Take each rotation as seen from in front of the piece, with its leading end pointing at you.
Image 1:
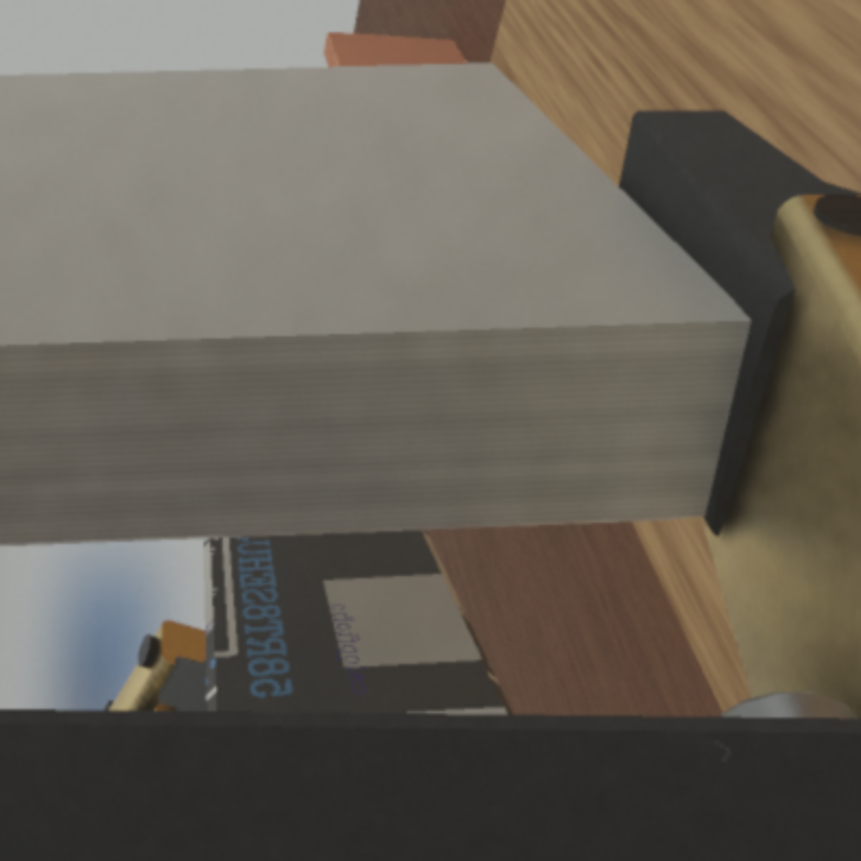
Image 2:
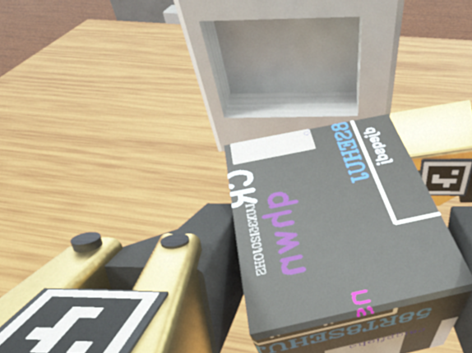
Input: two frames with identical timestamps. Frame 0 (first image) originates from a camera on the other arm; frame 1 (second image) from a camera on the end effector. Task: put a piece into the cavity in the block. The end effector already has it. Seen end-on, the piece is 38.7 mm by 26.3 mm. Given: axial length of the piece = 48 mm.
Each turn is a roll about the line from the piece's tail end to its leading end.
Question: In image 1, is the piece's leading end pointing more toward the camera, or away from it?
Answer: Toward
